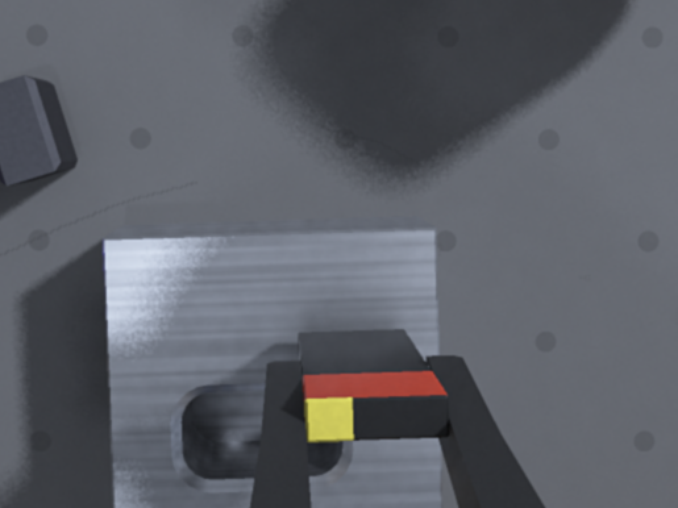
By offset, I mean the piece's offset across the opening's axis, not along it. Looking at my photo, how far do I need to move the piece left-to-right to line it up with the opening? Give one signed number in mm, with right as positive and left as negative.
-11.9 mm

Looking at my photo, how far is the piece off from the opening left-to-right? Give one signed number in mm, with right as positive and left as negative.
+11.9 mm

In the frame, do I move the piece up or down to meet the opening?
down

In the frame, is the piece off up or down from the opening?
up
